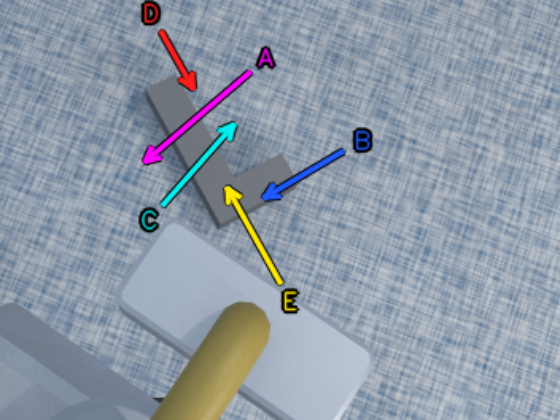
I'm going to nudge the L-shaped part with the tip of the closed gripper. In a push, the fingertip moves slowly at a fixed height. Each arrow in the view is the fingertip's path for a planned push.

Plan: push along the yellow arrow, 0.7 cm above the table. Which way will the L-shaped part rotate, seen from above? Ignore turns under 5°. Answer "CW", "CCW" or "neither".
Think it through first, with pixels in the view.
The push goes from (280, 282) to (227, 188).
In the view, it goes mostly up.
The center of mass is at (214, 160).
The push's line passes through the center of mass.
Pushing up, through the center of mass, slides it with almost no turn.
Answer: neither
